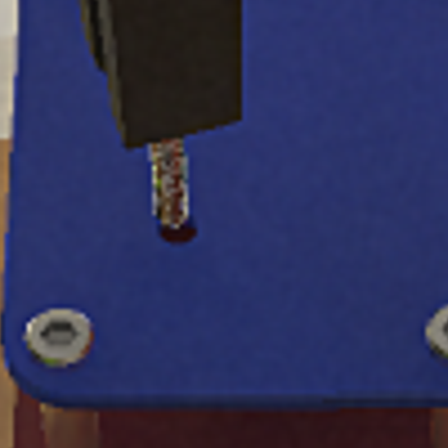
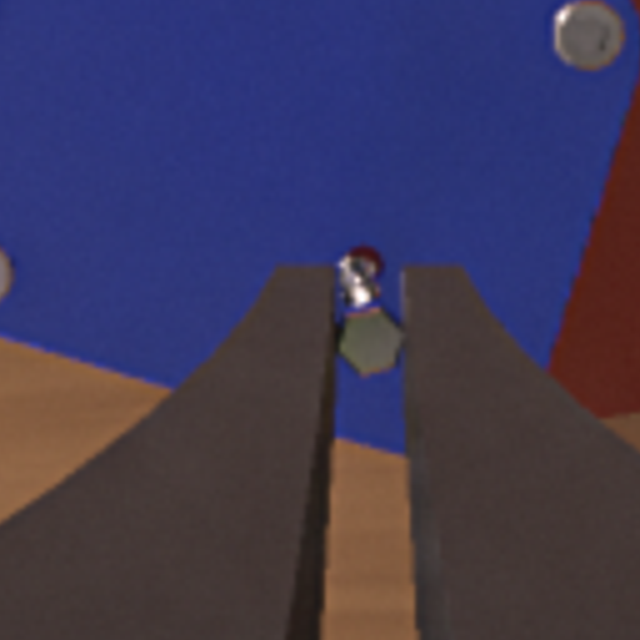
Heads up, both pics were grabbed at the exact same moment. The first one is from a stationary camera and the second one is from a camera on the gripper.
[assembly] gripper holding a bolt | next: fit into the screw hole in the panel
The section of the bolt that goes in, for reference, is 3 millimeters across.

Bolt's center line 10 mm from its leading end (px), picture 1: (167, 149)
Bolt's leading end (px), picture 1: (171, 214)
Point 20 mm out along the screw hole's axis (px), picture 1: (165, 86)
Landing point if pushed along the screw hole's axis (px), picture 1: (172, 224)
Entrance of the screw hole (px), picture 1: (177, 228)

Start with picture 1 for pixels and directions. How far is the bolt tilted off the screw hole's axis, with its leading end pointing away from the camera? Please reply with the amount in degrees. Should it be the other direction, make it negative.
2.8
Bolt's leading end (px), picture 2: (356, 272)
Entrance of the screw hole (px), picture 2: (363, 265)
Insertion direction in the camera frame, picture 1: [0.10, 0.72, 0.69]
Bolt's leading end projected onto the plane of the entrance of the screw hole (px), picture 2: (356, 269)
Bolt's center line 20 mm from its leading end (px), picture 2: (368, 329)
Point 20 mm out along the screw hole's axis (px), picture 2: (362, 320)
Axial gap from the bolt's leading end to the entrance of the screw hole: 1.4 mm

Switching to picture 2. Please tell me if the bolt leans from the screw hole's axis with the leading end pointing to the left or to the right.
Left

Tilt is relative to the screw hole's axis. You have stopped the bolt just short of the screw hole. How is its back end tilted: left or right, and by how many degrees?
Right, 2.8°

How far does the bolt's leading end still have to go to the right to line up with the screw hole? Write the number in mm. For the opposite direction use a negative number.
0.6
